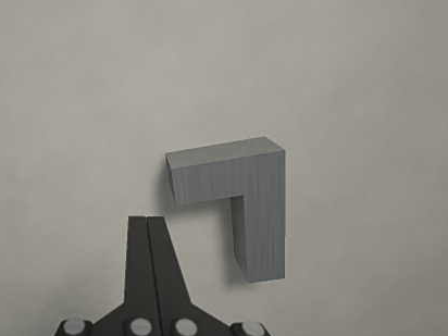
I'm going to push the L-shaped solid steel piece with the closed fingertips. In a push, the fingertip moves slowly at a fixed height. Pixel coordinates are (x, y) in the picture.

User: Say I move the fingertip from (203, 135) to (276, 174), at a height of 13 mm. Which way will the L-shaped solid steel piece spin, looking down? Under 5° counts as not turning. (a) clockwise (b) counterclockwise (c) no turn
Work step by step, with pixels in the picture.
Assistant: In the picture, it goes mostly right.
The center of mass is at (240, 199).
The push's line passes above the center of mass.
Pushing right, above the center of mass, turns it clockwise.
Answer: a
